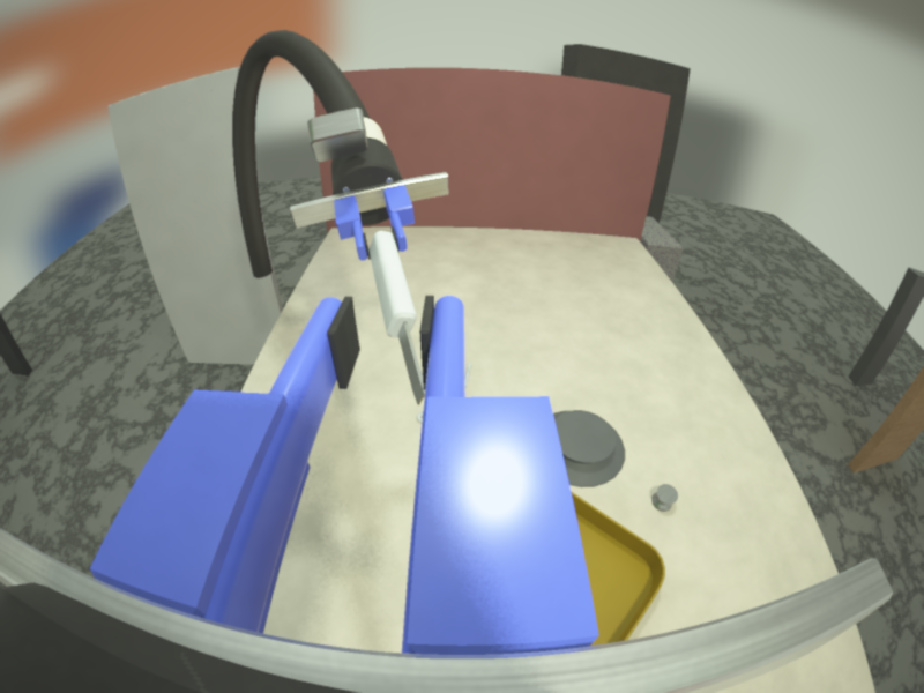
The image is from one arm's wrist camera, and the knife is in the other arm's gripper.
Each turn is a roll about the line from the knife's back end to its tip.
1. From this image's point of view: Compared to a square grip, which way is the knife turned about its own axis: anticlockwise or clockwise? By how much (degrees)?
clockwise, 26 deg
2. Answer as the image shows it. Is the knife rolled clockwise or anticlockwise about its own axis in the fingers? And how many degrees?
clockwise, 26 deg
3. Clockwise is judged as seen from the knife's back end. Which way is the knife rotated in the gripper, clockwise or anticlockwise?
anticlockwise
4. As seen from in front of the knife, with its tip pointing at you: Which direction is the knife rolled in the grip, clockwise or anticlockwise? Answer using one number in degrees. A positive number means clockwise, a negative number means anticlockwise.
+26
